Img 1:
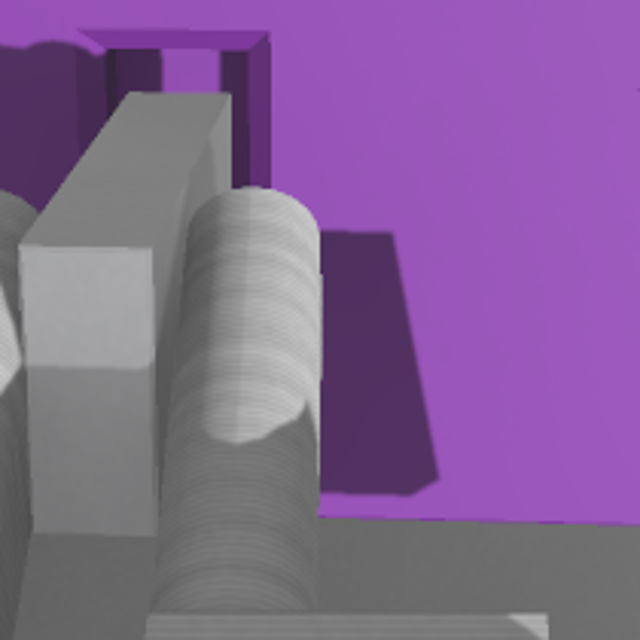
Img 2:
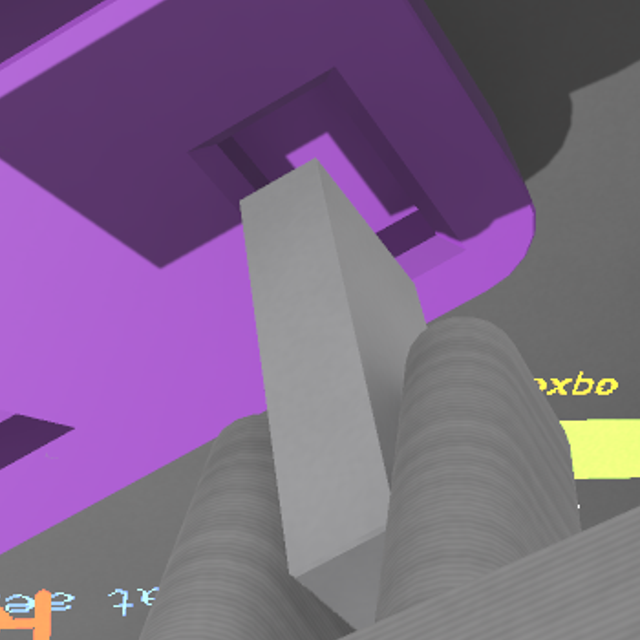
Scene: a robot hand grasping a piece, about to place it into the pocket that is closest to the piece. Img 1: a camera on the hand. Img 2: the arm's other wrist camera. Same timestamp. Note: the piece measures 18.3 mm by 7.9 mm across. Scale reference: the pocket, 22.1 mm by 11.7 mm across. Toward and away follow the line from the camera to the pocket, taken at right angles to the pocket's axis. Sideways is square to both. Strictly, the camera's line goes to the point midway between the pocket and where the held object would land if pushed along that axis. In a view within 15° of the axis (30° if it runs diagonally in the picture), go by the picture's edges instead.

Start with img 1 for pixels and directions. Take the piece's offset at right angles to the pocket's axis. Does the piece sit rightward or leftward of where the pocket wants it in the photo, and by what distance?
Rightward, 1 mm

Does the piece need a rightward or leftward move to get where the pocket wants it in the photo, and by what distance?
Leftward, 1 mm
